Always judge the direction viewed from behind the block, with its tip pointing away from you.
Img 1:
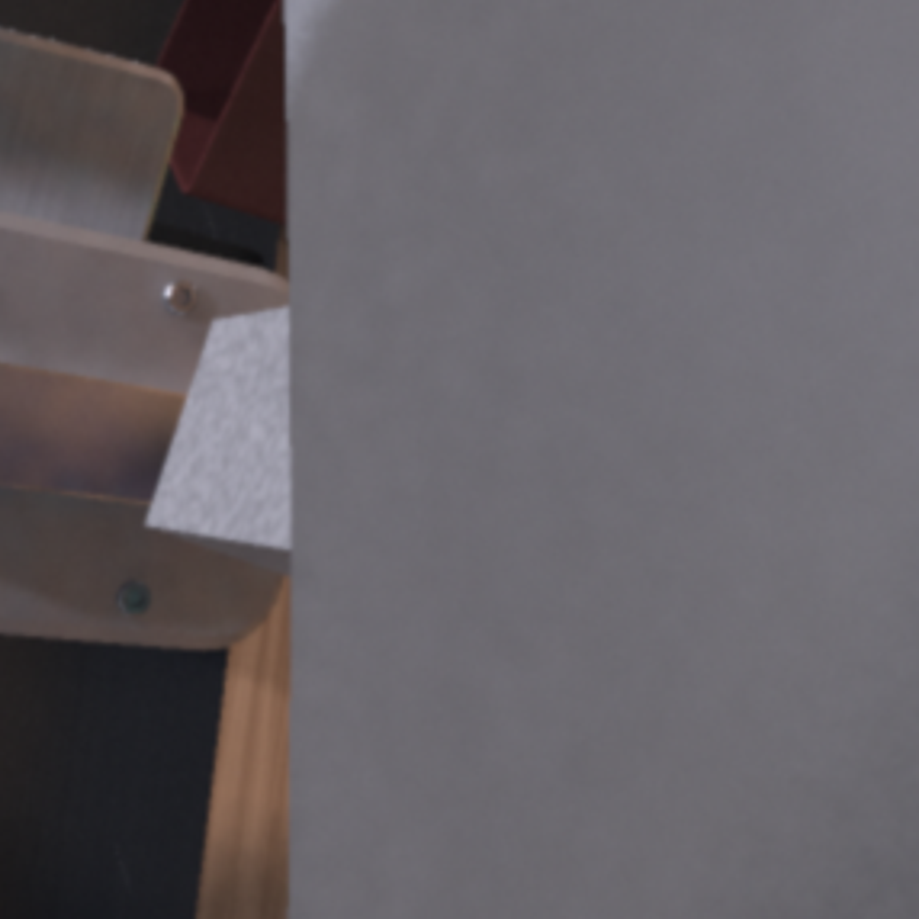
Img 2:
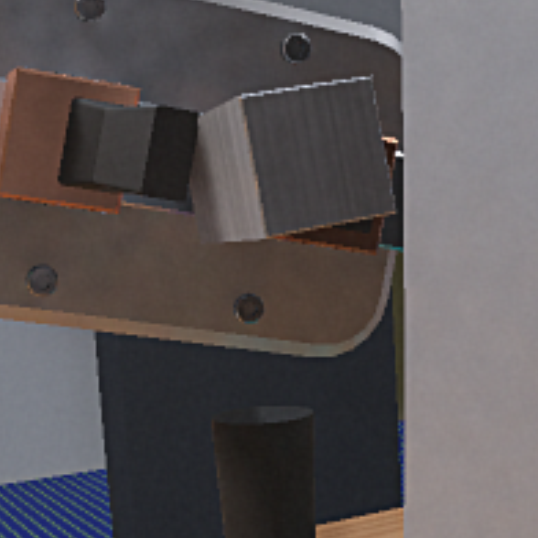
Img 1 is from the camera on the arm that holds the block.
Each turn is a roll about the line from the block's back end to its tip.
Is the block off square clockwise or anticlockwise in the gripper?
Clockwise
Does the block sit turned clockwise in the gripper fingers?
Yes
